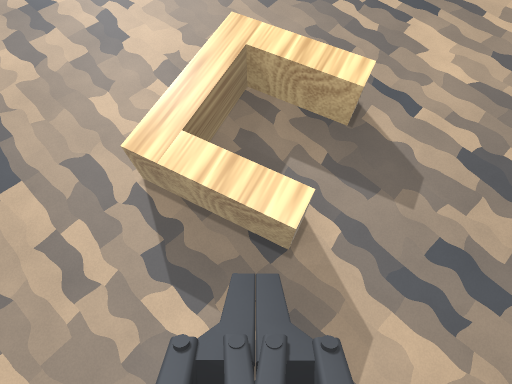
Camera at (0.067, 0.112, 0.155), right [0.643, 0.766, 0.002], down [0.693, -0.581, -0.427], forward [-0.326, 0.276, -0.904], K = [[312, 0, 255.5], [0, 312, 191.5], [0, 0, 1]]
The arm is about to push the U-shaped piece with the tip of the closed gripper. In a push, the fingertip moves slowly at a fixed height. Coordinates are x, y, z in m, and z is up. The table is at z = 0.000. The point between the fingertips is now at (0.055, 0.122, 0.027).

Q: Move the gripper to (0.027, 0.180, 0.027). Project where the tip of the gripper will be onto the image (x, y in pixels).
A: (310, 164)

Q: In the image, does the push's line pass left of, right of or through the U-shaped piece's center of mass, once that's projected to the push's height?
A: Right of it

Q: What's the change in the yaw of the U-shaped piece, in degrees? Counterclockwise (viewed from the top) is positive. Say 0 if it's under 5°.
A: 22
